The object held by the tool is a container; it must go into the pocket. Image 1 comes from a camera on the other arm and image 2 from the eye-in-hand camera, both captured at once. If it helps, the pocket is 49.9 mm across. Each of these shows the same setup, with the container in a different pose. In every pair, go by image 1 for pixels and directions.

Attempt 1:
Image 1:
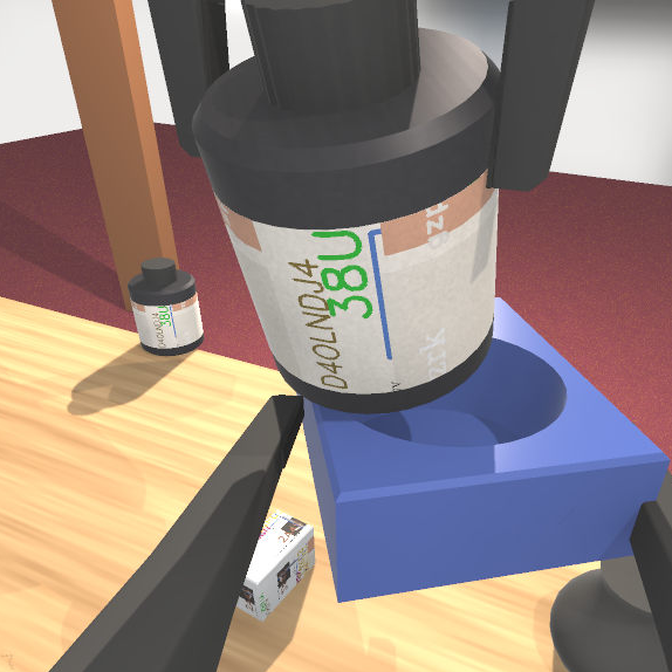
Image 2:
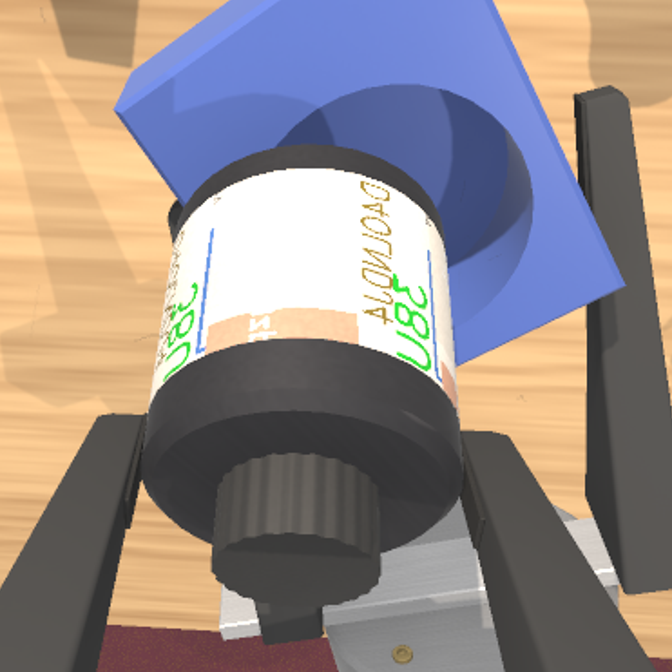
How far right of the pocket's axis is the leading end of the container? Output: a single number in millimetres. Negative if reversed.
-14
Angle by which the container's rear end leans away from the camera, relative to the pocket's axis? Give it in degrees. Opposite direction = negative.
-17.9
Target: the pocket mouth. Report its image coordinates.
[445, 378]
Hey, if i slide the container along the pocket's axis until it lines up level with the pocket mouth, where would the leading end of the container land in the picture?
[381, 366]

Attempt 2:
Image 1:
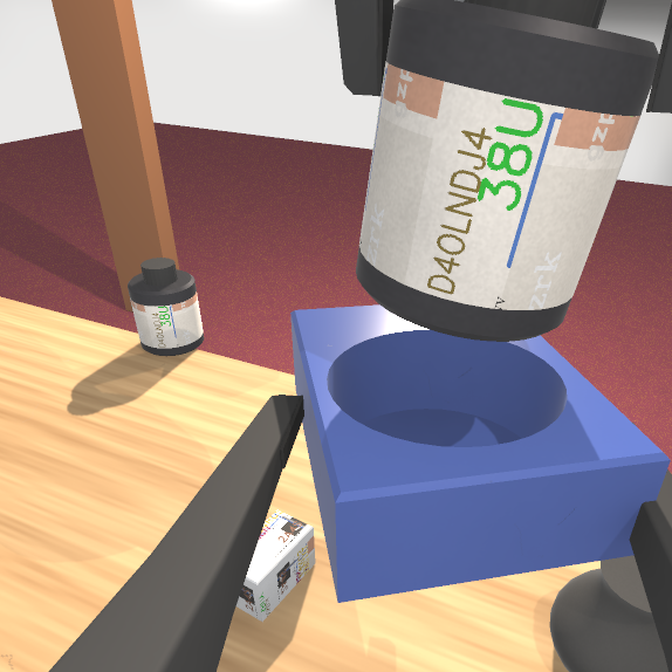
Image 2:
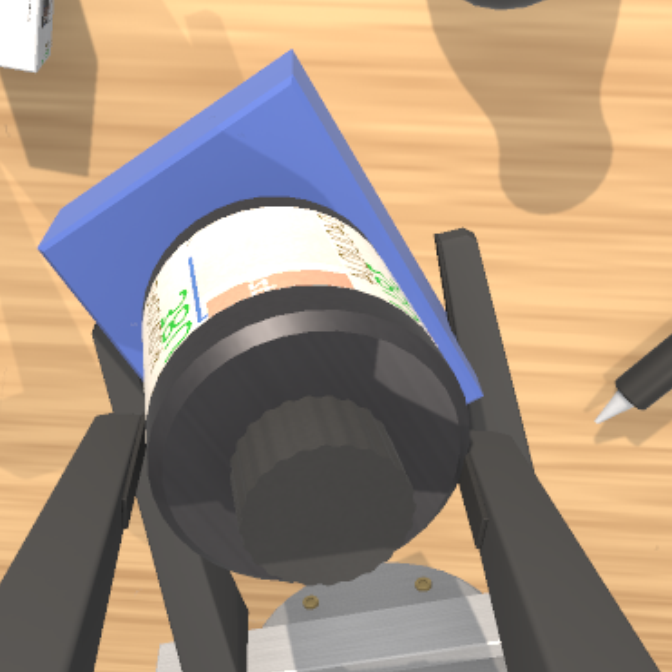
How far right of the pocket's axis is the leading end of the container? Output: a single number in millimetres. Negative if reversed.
1
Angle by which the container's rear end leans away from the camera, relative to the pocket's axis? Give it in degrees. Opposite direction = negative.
-1.2
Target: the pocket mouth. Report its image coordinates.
[445, 378]
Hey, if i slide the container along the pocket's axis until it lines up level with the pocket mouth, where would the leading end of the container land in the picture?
[453, 350]

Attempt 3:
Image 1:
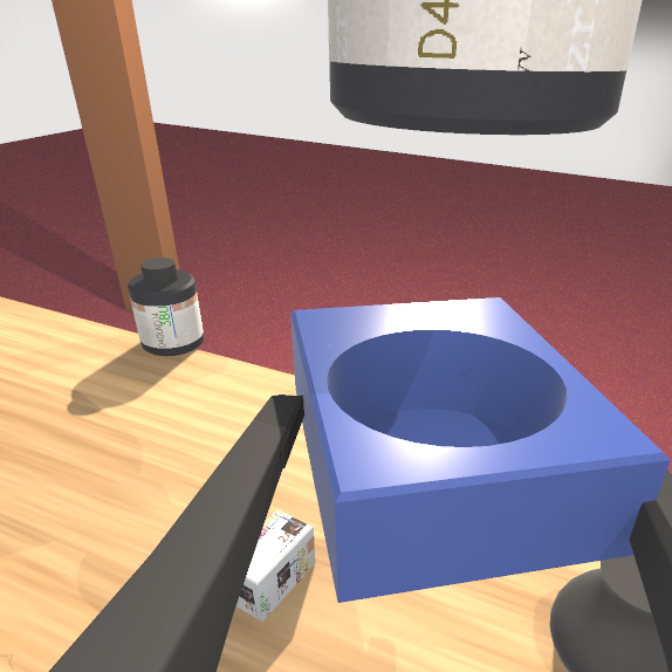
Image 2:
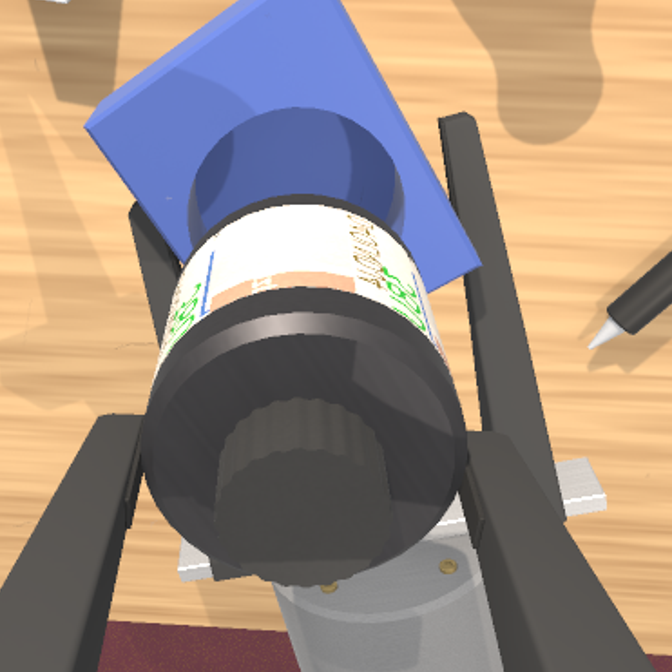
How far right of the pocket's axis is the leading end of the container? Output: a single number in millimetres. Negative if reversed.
0
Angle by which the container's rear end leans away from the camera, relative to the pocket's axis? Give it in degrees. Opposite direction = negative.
0.0
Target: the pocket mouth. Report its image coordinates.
[445, 378]
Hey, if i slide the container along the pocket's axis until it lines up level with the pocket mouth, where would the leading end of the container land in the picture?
[445, 378]

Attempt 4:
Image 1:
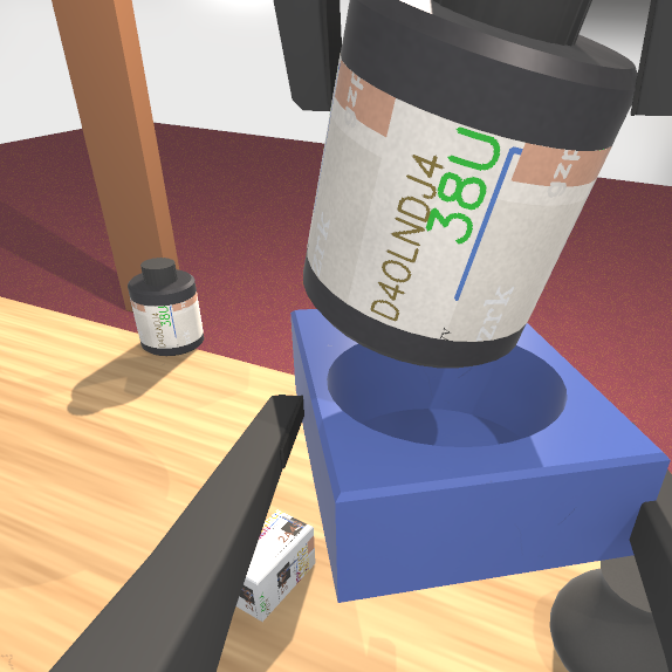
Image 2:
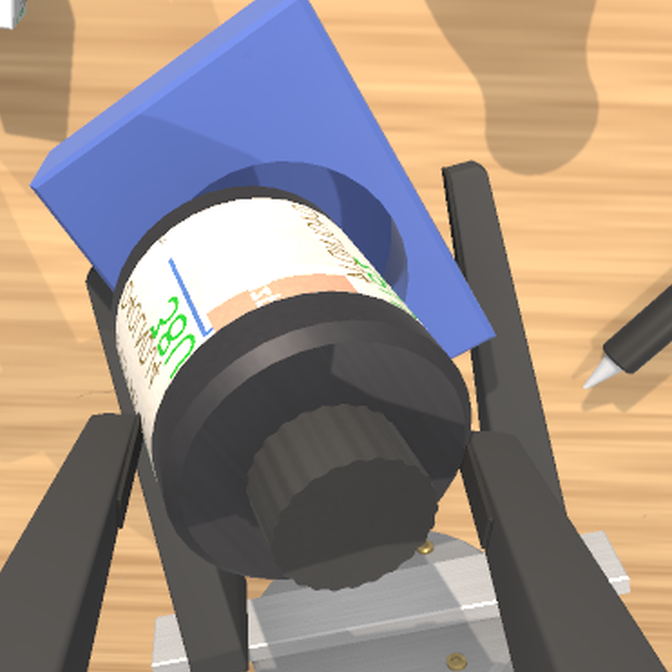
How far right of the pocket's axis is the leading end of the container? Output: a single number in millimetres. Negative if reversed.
-8
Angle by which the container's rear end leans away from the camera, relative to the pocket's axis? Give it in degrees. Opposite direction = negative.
-7.9
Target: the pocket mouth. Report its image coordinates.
[445, 378]
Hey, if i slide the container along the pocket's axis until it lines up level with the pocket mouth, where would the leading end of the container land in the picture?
[408, 364]

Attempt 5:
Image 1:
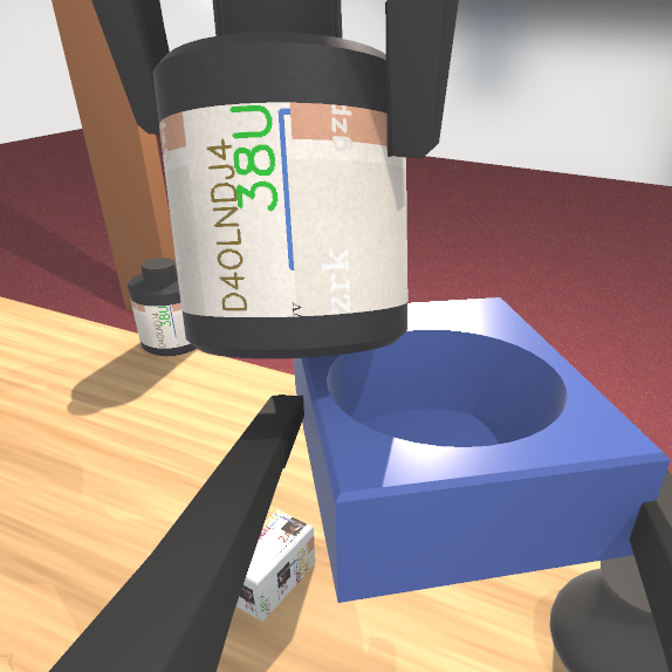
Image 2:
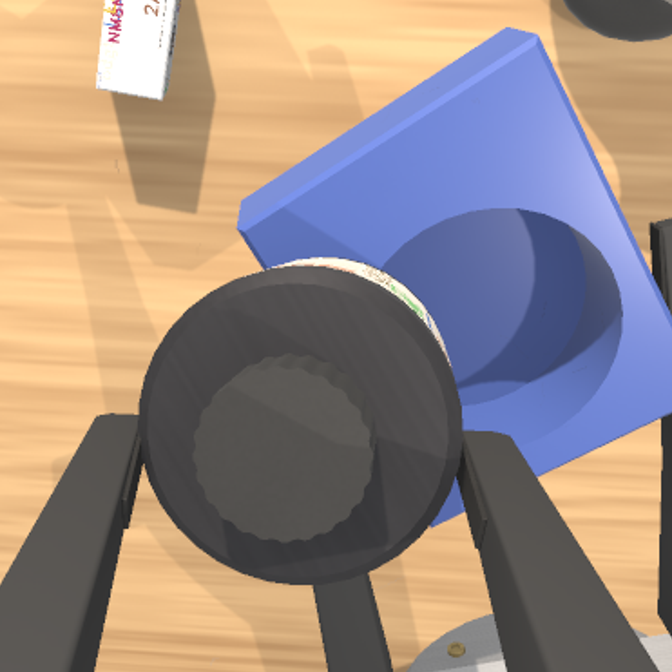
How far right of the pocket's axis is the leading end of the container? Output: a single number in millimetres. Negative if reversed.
-31
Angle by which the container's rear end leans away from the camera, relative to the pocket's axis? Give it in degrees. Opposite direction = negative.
15.9
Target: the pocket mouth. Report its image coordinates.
[445, 378]
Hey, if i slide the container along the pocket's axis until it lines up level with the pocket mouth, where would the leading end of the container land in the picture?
[301, 364]
